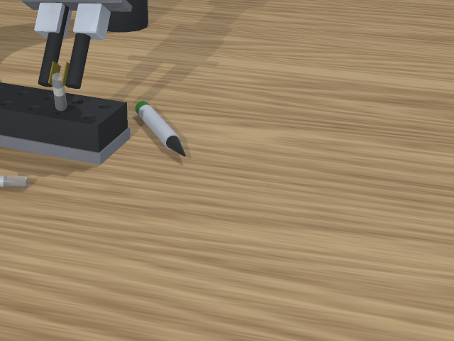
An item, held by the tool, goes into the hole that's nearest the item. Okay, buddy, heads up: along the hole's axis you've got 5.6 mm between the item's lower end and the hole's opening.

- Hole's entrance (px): (61, 112)
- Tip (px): (61, 107)
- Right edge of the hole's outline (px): (67, 112)
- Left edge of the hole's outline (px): (55, 112)
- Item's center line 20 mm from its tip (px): (59, 91)
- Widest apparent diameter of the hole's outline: 12 px
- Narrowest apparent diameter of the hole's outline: 4 px
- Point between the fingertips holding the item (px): (58, 85)
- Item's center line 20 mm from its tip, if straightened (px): (59, 86)
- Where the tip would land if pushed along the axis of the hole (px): (61, 112)
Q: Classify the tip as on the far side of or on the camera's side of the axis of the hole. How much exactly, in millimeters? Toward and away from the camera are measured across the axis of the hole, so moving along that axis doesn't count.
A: Can't tell exactly from this view: probably between 6.0 mm to the camera's side and 5.0 mm to the far side. A closer look or another angle would help.
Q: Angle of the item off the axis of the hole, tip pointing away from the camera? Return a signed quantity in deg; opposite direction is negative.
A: 23.9
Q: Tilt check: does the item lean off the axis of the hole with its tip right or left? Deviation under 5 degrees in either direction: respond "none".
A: none
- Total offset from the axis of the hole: 1.0 mm
